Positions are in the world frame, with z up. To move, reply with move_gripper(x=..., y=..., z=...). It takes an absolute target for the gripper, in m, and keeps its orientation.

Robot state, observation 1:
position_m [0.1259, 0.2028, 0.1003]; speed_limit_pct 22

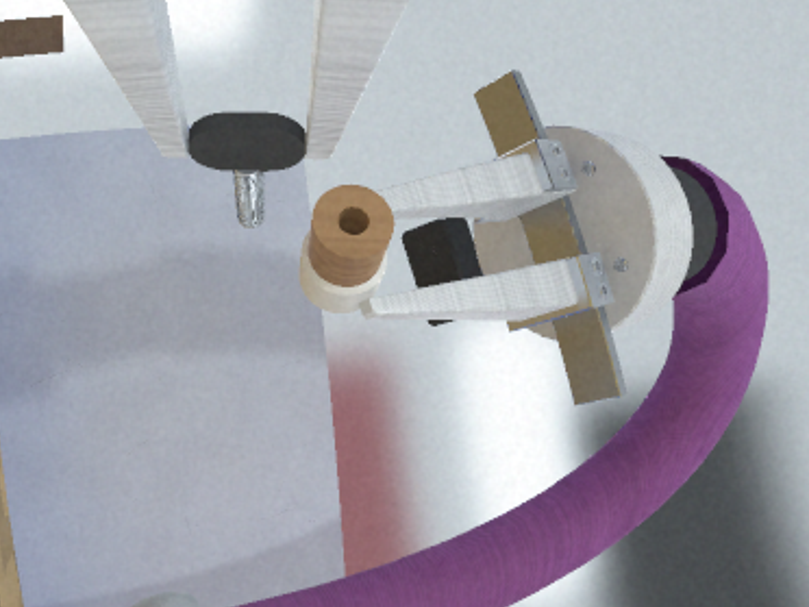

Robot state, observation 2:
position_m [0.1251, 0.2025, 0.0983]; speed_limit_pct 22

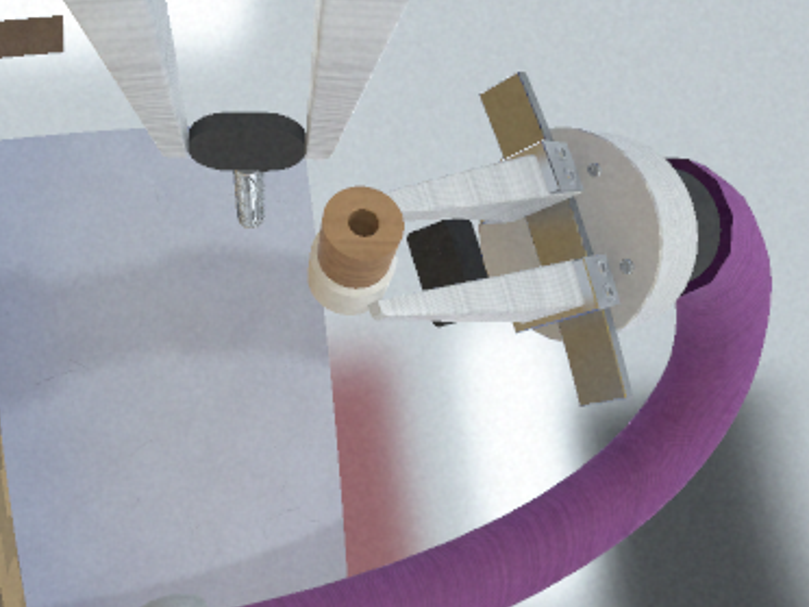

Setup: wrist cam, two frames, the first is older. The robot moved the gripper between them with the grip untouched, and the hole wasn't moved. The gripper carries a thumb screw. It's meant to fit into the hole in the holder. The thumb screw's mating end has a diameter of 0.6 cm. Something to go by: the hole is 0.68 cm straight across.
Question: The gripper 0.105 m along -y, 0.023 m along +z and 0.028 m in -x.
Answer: move_gripper(x=0.0971, y=0.0975, z=0.1213)
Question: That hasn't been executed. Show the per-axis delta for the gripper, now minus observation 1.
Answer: [-0.0008, -0.0003, -0.0020]
